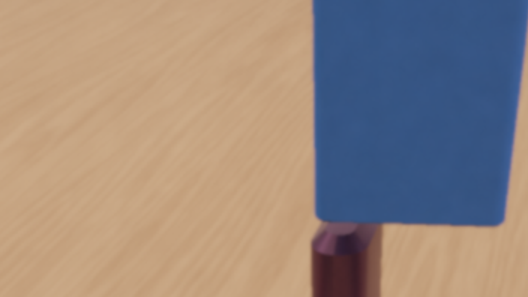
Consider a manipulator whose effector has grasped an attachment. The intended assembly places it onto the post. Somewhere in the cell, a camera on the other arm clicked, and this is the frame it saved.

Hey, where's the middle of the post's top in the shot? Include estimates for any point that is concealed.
(348, 212)
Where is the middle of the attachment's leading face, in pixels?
(412, 173)
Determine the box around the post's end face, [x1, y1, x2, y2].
[326, 192, 369, 234]
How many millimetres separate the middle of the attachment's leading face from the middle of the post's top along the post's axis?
6.6 mm
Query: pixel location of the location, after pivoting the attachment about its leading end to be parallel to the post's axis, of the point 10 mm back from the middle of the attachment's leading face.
(417, 77)
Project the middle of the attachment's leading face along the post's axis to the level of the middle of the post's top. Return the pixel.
(409, 229)
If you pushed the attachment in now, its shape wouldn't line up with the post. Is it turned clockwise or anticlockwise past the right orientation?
It's turned anticlockwise past it.
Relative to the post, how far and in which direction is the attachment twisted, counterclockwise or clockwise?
It's twisted 7° counterclockwise.
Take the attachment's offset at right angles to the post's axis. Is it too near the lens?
Yes
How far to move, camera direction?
4.5 mm away from the camera.
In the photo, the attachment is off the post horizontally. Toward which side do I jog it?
The left side
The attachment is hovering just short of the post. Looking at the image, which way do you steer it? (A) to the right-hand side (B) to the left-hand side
B
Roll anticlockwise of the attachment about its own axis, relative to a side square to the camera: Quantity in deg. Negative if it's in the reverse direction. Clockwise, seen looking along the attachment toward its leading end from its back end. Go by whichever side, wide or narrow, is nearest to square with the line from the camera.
-1
